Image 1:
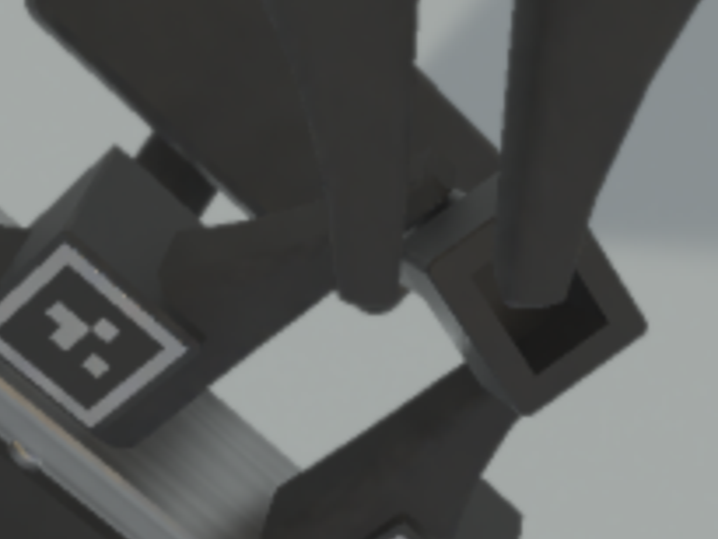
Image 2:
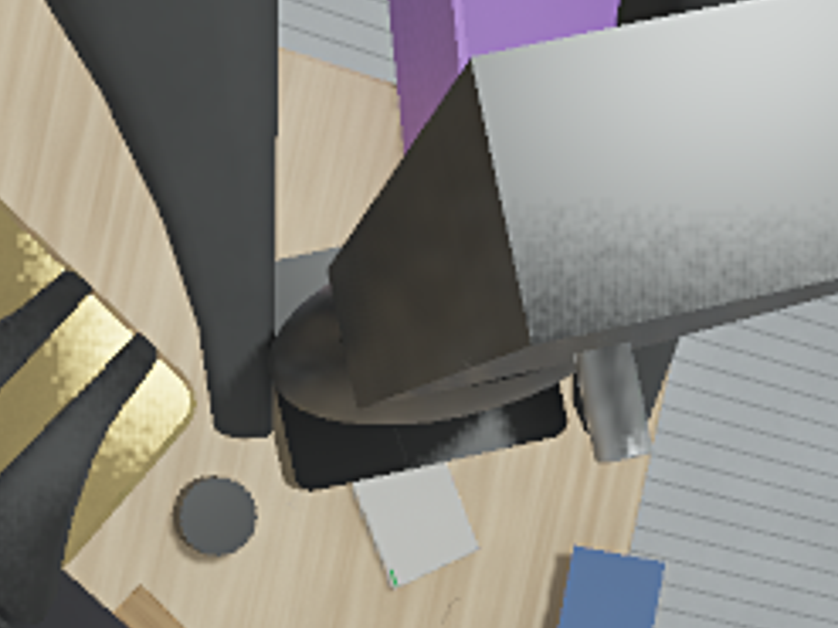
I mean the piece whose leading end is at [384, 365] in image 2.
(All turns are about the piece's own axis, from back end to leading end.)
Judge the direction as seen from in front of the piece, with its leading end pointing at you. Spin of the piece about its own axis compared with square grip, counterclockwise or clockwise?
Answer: clockwise
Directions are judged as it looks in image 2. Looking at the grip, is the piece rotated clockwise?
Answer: no
